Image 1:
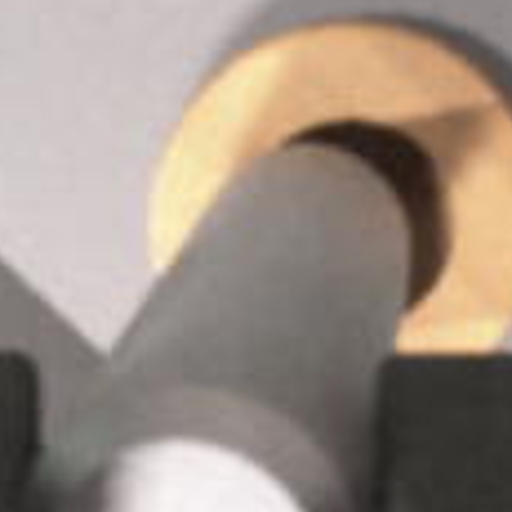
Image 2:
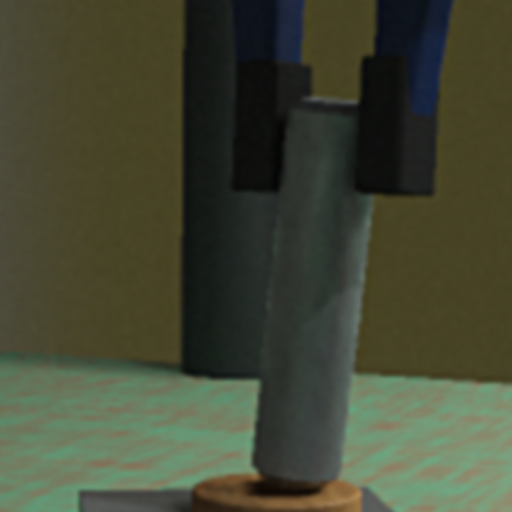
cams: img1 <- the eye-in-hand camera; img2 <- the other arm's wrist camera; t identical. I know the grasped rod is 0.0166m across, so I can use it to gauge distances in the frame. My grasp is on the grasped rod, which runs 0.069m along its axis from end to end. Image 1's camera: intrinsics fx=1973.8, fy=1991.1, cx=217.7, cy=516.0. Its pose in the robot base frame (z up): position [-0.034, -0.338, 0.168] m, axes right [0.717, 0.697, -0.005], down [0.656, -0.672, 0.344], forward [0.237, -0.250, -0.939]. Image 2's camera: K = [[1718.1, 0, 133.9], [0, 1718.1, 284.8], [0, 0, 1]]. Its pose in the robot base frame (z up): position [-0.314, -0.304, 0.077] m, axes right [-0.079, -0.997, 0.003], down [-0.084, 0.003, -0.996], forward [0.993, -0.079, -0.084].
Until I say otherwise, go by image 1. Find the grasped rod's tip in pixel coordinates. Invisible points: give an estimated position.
[305, 246]

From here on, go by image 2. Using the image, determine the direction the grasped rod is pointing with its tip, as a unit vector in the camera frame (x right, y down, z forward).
[-0.09, 0.98, 0.16]

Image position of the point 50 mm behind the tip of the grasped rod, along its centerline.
[324, 209]

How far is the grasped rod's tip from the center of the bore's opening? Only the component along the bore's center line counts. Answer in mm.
2 mm

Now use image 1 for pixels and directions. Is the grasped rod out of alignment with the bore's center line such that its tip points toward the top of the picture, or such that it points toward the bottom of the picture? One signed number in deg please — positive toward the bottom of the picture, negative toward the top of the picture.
0

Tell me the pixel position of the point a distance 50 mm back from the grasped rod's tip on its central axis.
[230, 443]

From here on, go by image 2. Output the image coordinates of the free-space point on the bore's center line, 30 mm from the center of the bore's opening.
[277, 326]

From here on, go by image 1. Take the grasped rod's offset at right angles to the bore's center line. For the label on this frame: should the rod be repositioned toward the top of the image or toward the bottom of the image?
Top

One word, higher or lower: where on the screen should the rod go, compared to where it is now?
higher

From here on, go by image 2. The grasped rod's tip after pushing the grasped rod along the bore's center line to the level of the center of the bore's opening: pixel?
[294, 490]

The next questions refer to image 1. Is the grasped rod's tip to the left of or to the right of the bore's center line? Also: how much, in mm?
left, 3 mm

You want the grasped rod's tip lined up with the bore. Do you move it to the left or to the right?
right

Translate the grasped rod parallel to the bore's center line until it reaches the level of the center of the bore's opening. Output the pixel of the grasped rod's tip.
[304, 241]

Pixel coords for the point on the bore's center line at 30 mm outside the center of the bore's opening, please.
[374, 324]

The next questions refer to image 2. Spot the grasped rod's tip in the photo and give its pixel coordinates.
[294, 478]

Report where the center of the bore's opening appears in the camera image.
[276, 488]

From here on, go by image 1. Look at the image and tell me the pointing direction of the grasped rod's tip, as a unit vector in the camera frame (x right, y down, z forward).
[0.12, -0.34, 0.93]

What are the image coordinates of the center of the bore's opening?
[347, 228]

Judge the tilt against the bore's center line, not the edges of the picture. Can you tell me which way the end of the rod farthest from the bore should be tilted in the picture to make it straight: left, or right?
Right

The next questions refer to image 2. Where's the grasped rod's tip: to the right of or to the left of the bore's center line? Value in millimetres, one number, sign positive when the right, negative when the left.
3
